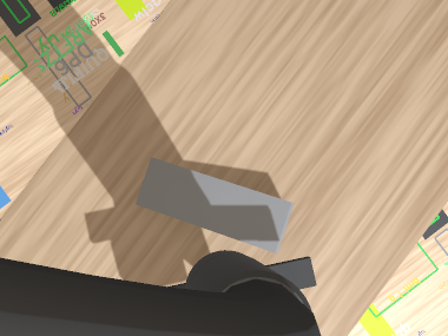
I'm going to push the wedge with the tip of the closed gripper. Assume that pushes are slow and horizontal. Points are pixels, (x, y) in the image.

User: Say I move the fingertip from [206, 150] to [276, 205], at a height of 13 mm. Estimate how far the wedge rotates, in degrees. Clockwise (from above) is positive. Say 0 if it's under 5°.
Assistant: 11
